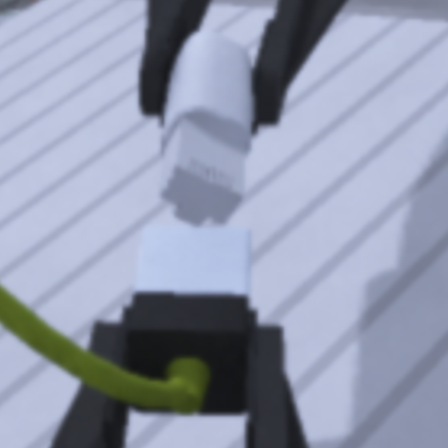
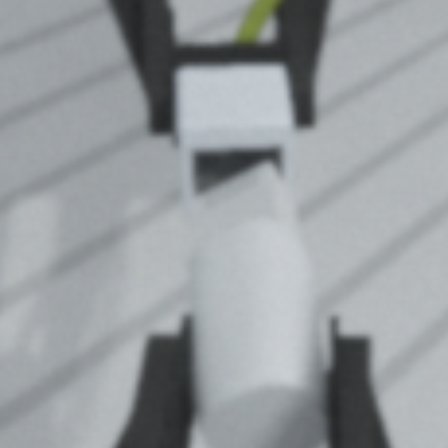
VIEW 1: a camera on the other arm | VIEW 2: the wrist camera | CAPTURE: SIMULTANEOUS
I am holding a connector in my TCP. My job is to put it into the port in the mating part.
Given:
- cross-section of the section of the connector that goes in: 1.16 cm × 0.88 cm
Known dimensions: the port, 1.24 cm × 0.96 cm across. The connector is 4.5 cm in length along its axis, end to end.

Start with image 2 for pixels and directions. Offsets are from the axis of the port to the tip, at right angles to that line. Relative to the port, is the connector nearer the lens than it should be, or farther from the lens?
Nearer

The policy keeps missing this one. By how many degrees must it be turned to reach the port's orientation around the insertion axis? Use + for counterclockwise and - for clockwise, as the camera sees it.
-27°

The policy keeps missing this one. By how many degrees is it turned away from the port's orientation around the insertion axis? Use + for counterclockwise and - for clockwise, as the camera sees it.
27°
